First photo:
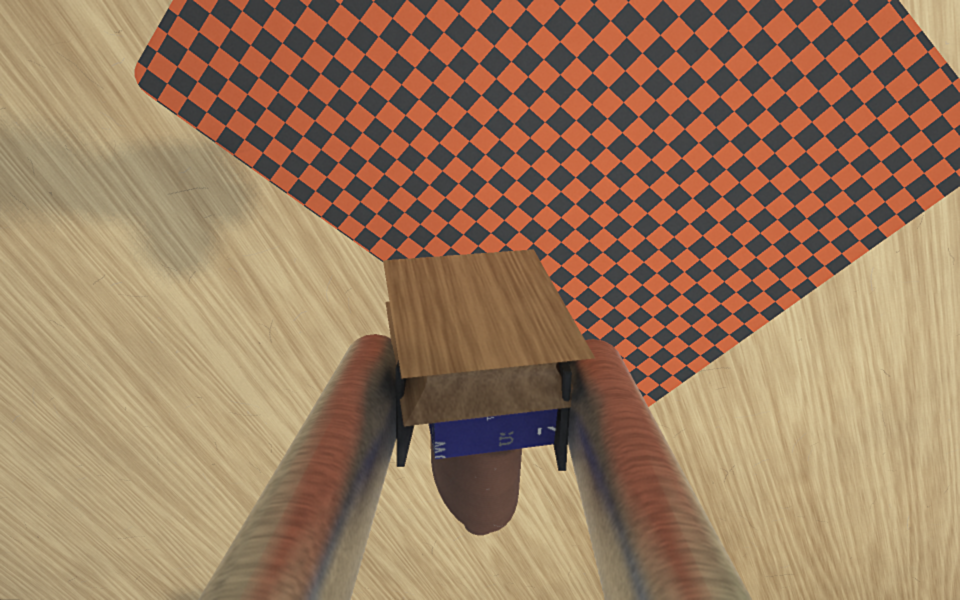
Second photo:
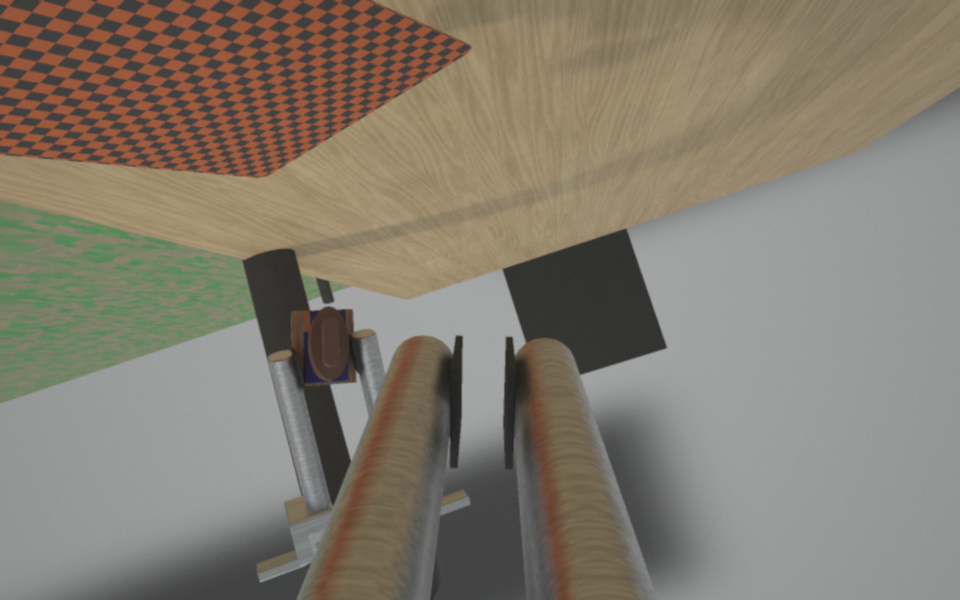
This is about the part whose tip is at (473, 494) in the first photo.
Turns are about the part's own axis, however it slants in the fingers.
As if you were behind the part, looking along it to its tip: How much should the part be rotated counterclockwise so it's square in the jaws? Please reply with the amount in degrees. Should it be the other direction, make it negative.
-12

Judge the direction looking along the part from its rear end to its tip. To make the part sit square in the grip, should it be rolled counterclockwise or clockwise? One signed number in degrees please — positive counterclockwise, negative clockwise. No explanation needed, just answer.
-12

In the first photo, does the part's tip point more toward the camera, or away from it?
away

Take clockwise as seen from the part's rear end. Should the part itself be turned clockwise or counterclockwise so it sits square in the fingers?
clockwise

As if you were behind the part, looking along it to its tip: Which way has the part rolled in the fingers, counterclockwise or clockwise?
counterclockwise
